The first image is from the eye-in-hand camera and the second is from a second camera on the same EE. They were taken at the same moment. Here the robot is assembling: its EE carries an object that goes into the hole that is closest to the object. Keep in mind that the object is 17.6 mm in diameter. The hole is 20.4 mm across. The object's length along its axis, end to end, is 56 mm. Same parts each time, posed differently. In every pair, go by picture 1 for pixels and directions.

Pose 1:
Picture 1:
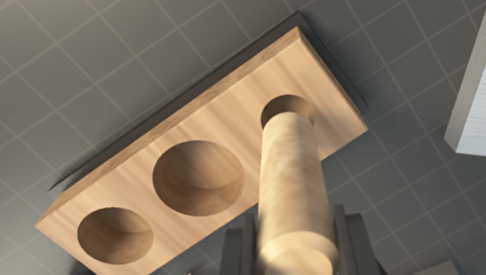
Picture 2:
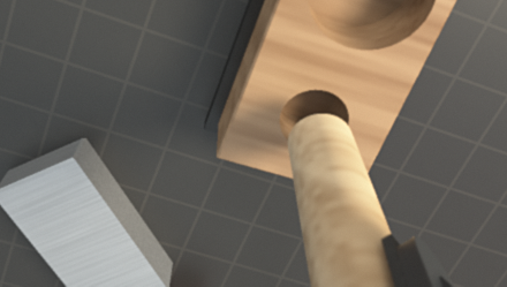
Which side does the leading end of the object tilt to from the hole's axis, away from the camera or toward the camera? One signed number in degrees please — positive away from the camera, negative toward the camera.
0
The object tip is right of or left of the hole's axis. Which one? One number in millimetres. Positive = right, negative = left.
-0.1
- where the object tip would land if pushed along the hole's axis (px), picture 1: [287, 120]
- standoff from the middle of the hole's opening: 8.9 mm

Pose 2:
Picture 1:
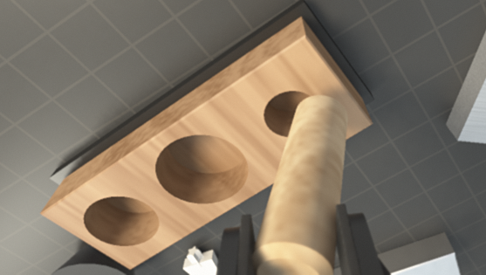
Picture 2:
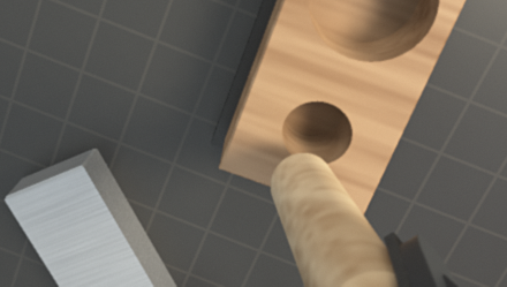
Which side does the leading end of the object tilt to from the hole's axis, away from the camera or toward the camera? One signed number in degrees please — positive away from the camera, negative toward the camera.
0
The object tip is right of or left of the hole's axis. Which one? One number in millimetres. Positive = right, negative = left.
10.7
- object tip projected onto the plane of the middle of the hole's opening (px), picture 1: [319, 100]
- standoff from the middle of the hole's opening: 8.1 mm

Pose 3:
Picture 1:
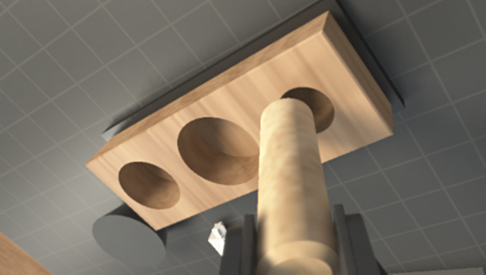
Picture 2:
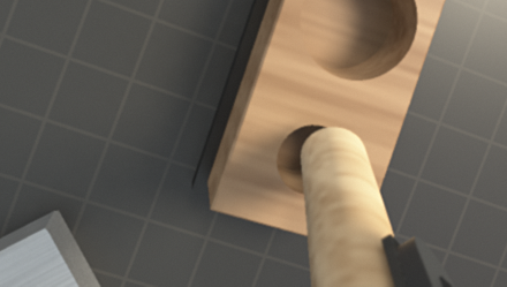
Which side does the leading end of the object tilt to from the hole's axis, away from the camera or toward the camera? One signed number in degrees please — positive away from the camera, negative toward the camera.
5
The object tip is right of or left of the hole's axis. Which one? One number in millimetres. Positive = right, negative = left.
-5.6
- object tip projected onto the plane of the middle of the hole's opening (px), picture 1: [289, 109]
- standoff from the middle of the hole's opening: 4.2 mm

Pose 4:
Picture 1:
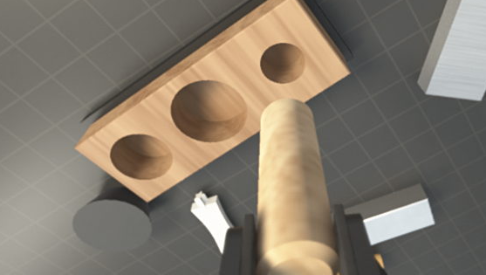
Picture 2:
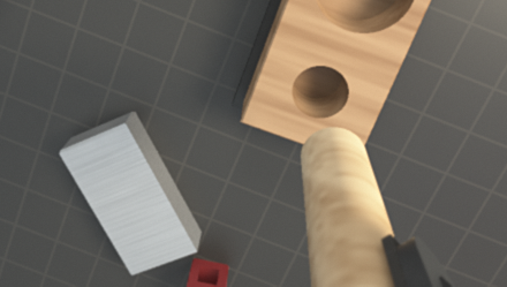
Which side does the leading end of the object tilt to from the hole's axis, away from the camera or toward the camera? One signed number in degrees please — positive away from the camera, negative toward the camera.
0
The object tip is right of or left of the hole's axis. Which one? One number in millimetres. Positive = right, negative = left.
0.0
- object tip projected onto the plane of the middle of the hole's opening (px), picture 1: [283, 63]
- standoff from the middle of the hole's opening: 40.4 mm
